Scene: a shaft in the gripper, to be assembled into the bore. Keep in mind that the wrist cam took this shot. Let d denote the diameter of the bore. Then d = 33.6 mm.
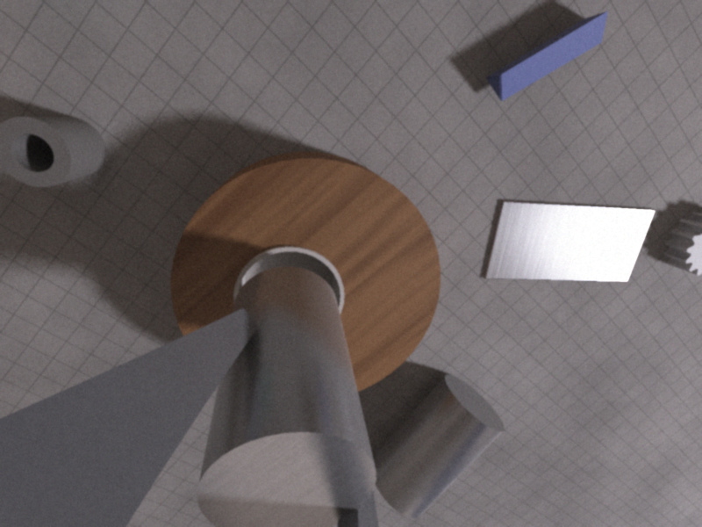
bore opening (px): (290, 299)
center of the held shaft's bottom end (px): (286, 311)
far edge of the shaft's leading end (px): (286, 350)
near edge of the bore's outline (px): (290, 251)
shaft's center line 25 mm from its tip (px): (287, 368)
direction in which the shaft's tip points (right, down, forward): [-0.16, -0.48, 0.86]
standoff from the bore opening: 8.2 mm
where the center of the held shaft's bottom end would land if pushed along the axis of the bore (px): (286, 299)

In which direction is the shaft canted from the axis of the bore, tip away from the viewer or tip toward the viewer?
toward

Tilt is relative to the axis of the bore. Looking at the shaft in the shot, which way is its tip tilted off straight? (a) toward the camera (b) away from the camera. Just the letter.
a

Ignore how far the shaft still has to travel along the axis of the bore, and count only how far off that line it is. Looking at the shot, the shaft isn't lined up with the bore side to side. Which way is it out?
Left

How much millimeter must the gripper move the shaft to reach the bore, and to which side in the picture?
1.1 mm to the right
